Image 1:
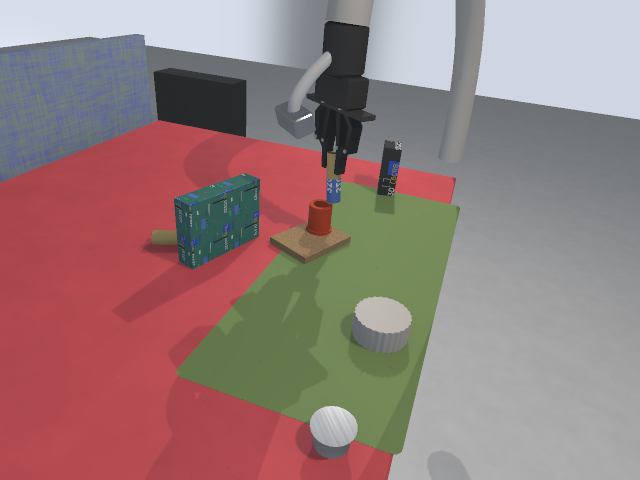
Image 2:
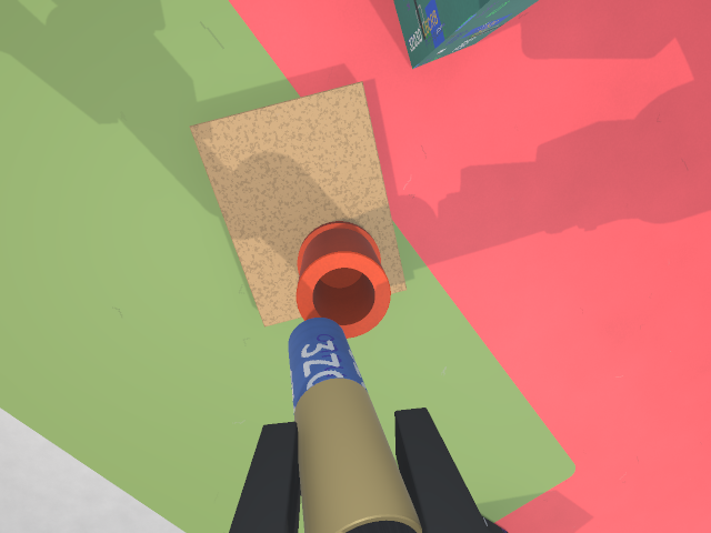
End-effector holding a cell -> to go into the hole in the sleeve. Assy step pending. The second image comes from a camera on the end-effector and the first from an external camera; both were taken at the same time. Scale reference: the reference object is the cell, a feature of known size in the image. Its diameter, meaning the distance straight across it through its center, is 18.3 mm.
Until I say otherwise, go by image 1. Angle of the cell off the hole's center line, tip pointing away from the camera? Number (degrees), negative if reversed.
-6.3
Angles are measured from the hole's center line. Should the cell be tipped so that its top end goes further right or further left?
right
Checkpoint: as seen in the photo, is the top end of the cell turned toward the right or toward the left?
left
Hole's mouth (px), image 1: (321, 204)
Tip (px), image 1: (333, 201)
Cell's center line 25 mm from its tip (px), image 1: (333, 182)
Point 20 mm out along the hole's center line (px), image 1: (322, 190)
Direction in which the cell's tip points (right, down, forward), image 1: [0.00, 0.92, 0.40]
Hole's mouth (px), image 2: (344, 297)
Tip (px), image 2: (317, 342)
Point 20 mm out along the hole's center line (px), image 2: (348, 326)
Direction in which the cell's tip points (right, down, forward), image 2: [-0.22, -0.31, 0.93]
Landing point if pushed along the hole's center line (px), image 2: (317, 333)
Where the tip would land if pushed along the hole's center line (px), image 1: (332, 205)
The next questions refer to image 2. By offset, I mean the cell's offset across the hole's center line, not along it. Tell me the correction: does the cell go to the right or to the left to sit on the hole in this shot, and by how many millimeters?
To the right, 9.2 millimeters
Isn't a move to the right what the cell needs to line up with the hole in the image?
Yes
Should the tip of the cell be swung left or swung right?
It should be swung right.
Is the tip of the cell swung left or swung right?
It's swung left.
